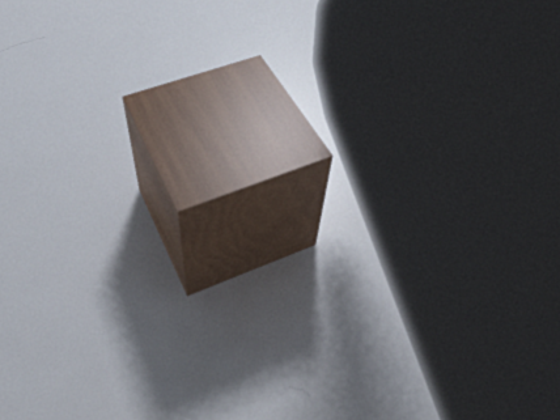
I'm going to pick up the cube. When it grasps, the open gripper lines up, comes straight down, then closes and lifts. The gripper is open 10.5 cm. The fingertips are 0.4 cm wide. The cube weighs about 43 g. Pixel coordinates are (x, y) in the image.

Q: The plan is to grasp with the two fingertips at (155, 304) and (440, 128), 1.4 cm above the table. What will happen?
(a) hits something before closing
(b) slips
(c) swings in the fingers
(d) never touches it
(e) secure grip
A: b
